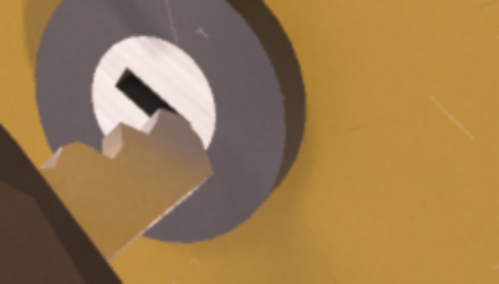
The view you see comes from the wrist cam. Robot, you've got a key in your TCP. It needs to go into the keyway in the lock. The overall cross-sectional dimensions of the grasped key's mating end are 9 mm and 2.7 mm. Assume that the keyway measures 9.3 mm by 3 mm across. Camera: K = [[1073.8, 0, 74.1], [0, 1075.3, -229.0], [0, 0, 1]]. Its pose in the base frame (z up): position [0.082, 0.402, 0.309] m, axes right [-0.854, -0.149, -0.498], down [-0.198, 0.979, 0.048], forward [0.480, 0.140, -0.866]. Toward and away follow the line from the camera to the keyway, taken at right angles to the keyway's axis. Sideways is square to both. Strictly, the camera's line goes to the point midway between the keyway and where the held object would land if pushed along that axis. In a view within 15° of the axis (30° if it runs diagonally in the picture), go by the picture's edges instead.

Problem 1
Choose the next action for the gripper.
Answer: Tilt the key's tail end 3° down in the image and 7° away from the camera, pivoting on its tip. Turn it 10° counterclockwise, as seen from its tail end. Move the key 4.5 mm up in the image and 6.3 mm away from the camera. Then slide it straight in.
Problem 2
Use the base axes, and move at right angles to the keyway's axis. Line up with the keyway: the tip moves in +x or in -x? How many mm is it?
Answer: +x, 7.4 mm
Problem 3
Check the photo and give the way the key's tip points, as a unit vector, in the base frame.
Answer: [0.04, 0.13, -0.99]
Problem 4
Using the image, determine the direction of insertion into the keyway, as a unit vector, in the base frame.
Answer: [0.00, 0.00, -1.00]
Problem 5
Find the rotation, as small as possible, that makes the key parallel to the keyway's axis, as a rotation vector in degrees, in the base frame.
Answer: [-7, 2, 0]
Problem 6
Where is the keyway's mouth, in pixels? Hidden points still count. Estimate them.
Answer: (152, 104)
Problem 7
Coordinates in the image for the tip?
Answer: (183, 136)
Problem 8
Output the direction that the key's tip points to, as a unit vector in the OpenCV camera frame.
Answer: [0.44, 0.07, 0.89]
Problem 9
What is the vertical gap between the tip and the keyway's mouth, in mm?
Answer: 8.7 mm
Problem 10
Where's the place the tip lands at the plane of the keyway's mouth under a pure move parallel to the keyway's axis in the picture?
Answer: (217, 108)
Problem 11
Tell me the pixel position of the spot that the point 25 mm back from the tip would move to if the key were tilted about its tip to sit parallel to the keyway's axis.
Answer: (54, 244)
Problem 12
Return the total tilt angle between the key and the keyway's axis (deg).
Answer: 8°
